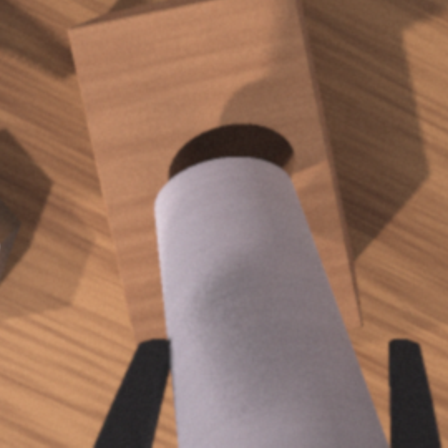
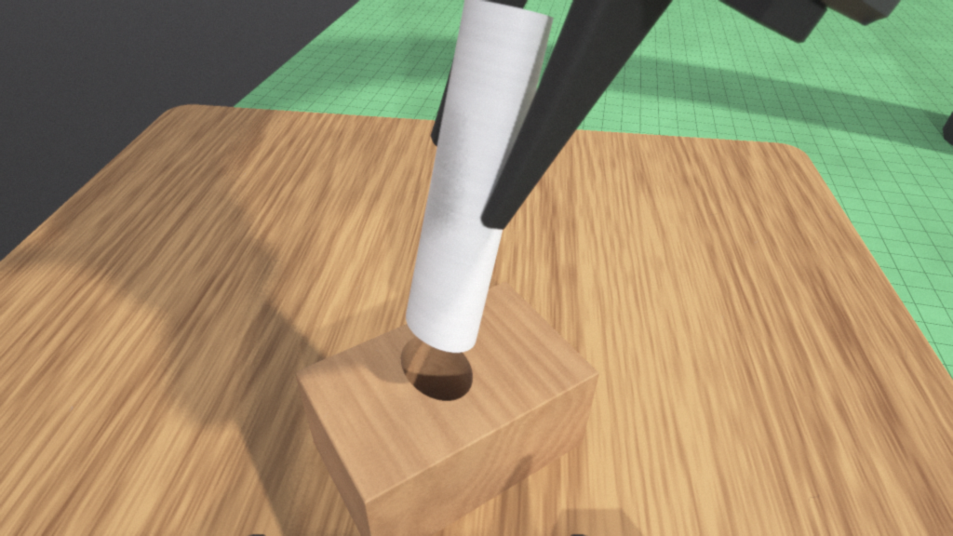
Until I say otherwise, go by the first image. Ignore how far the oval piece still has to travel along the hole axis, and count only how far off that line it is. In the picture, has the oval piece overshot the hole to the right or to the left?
It has overshot to the right.
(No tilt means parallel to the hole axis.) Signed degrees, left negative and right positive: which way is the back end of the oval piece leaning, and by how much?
+17°
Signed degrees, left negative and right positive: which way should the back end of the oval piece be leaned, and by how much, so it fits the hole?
-17°
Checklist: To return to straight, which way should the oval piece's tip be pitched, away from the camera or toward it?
The tip should be pitched 13° away from the camera.
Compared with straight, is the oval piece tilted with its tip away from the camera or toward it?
It's tilted with its tip toward the camera.
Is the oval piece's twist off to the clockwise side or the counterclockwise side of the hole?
clockwise
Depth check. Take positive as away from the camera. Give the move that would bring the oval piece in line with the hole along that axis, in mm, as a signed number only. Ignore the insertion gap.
-2
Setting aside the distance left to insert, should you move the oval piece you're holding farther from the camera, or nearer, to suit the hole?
Nearer
